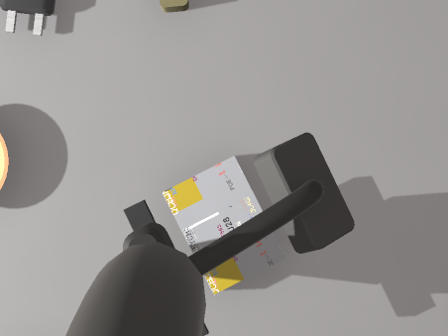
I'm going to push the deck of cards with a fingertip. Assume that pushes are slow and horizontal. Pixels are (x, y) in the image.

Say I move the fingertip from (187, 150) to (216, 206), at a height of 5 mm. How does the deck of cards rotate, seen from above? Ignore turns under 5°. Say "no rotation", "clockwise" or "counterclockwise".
no rotation
